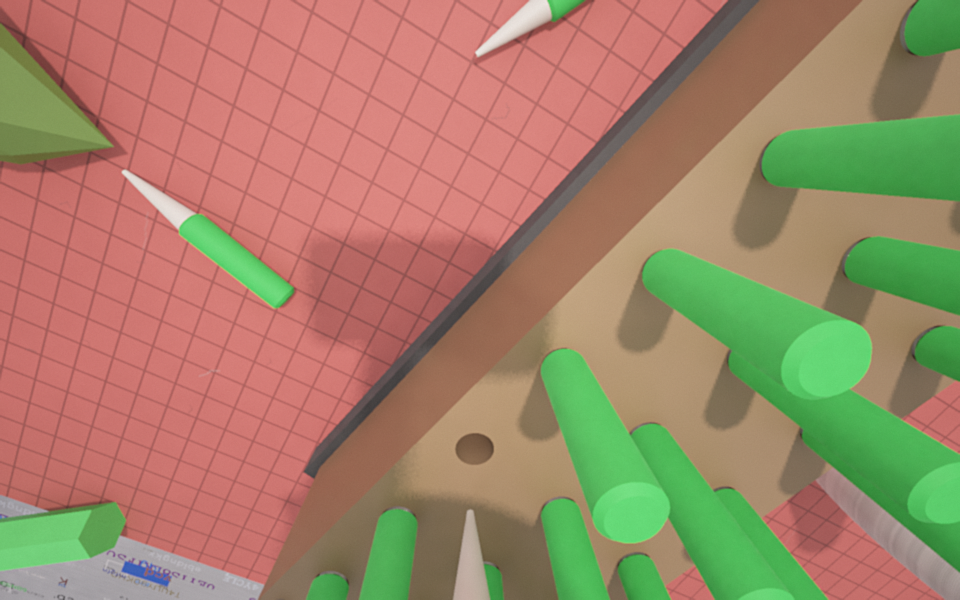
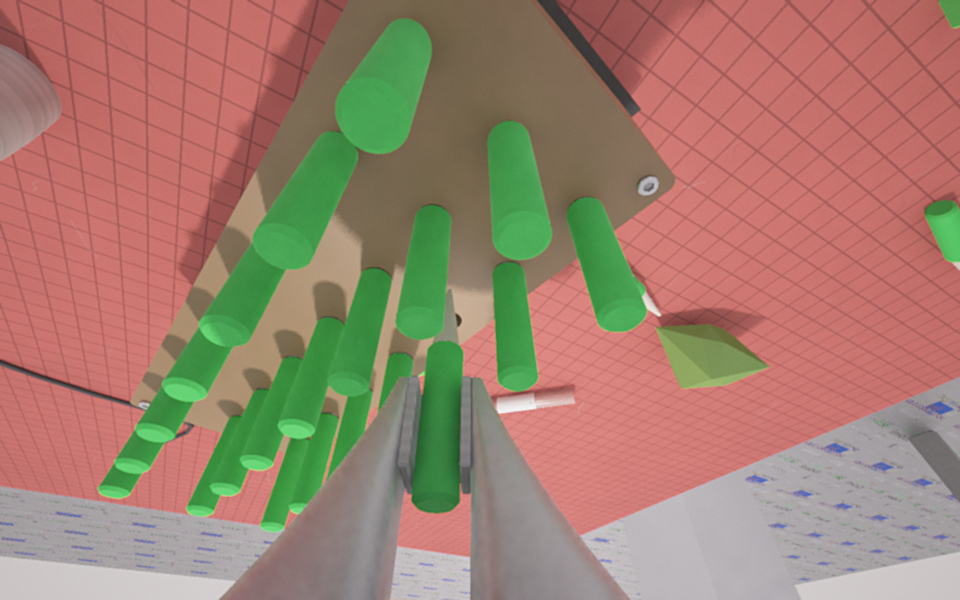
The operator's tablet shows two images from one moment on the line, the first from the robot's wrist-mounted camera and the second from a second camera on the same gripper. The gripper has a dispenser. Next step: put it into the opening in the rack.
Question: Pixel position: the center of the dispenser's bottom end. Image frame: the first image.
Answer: x=470, y=512

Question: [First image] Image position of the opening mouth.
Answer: x=474, y=449

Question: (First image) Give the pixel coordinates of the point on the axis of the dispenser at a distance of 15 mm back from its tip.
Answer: x=471, y=578

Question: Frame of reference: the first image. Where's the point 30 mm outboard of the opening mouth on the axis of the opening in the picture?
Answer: x=479, y=588

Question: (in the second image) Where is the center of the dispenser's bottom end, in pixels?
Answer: x=449, y=290

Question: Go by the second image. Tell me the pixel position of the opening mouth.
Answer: x=448, y=320

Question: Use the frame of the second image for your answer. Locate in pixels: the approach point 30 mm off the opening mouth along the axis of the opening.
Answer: x=443, y=404

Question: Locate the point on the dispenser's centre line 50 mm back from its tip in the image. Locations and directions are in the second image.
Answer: x=438, y=463

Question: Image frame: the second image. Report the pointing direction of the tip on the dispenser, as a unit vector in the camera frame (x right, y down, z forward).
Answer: [0.00, -0.70, 0.72]

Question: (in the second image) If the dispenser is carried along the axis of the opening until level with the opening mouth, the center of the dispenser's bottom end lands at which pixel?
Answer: x=449, y=285

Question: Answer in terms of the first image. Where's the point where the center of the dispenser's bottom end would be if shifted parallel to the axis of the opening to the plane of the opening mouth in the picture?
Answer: x=470, y=503

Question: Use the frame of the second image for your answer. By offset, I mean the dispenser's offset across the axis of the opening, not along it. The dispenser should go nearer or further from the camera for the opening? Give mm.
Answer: Further, 15 mm.

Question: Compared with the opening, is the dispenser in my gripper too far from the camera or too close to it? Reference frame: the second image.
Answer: It's too close to the camera.

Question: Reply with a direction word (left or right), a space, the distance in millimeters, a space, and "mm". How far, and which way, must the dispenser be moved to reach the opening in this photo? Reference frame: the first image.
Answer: right 1 mm
